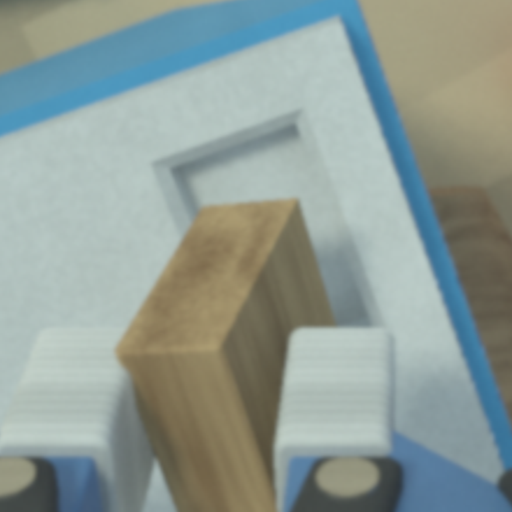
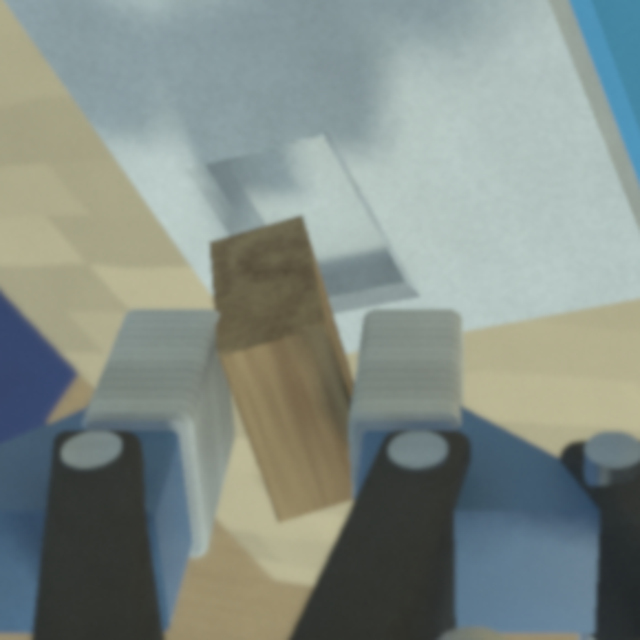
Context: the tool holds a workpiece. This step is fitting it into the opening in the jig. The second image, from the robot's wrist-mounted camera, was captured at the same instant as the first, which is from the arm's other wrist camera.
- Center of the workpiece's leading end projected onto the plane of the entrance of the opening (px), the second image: (297, 230)
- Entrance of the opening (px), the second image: (306, 234)
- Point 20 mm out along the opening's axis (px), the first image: (262, 302)
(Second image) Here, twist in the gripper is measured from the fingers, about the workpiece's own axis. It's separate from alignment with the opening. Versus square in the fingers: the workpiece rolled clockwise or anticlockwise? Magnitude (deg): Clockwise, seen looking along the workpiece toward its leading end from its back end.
13° anticlockwise
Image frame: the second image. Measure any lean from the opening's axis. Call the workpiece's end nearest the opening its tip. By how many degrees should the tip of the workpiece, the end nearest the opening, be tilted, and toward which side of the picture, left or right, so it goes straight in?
10° to the right
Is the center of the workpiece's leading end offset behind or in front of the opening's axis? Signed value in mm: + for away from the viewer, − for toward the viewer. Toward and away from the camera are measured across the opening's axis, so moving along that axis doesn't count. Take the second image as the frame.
-0.3
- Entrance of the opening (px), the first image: (271, 251)
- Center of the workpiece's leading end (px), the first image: (277, 283)
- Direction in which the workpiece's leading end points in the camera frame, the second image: [-0.20, -0.39, 0.90]
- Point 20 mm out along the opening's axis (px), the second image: (277, 377)
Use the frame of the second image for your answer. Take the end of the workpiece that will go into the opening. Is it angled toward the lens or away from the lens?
Away from the lens
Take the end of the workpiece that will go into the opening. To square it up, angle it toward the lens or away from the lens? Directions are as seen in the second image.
Toward the lens
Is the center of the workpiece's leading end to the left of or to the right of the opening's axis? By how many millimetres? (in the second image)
1.1 mm left
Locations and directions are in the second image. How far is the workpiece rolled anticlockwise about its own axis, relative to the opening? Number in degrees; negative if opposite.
-8
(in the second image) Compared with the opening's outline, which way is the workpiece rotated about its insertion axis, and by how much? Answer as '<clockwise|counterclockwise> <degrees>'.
clockwise 8
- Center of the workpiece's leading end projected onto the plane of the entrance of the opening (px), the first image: (281, 256)
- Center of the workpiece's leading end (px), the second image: (281, 306)
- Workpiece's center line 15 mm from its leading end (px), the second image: (293, 378)
